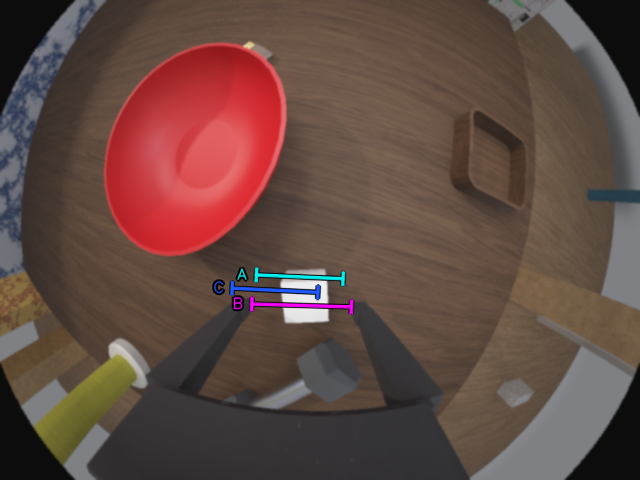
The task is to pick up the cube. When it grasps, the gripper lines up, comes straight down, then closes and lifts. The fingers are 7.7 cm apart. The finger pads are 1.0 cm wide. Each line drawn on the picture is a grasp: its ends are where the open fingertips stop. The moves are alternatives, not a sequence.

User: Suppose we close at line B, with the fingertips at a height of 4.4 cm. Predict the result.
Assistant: The fingers miss it, and close on air.

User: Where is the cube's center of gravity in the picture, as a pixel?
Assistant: [306, 294]

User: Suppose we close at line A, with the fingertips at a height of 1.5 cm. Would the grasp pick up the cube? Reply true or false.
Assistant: true
